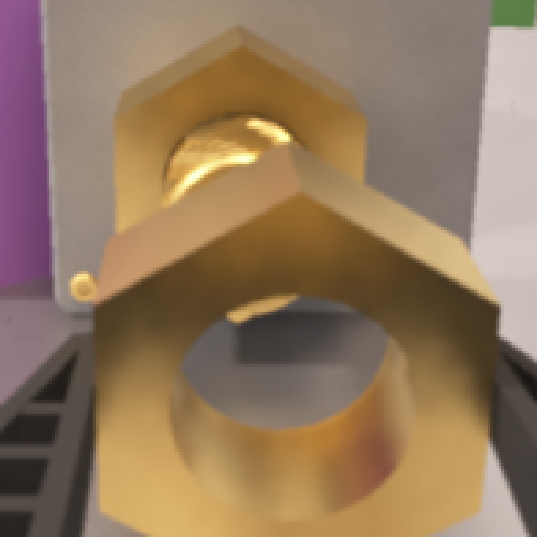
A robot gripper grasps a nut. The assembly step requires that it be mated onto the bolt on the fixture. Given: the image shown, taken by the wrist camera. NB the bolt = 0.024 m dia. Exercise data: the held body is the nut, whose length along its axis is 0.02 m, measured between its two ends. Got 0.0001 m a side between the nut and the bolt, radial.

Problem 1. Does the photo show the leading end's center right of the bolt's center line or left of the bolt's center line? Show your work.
Leading end at (281,333), bolt at (245,238)
Gap along the axis ≈ 34.4 mm
Pushed straight on, it lands at (266,238)
Its miss has a component of 21.1 px right
Scale that way ≈ 7.29 px/mm
Offset = 21.1 / 7.29 = 2.9 mm
=> Right
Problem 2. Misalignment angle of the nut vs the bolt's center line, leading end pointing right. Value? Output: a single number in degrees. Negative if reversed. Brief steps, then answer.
Leading end at (281,333)
20 mm back along its center line: (293,410)
If it were straight, that would be at (293,410)
The difference has a component of 0.6 px left
At about 10.26 px/mm, that's 0.6 / 10.26 = 0.1 mm
Its tail end leans asin(0.1 / 20) = 0° that way
=> 0
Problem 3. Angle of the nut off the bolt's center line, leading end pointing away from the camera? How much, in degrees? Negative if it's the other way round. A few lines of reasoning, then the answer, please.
Leading end at (281,333)
20 mm back along its center line: (293,410)
If it were straight, that would be at (293,410)
The difference has a component of 0.2 px closer to the camera
At about 9.21 px/mm, that's 0.2 / 9.21 = 0.0 mm
Its tail end leans asin(0.0 / 20) = 0° that way
=> 0
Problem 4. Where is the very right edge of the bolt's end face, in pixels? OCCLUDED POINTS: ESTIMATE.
(323,227)
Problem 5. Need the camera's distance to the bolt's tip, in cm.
17.4 cm
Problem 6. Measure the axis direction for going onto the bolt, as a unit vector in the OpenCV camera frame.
[0.00, -0.39, 0.92]
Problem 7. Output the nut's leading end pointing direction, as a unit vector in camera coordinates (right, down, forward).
[0.00, -0.39, 0.92]
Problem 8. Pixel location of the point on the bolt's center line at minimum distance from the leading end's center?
(255,333)
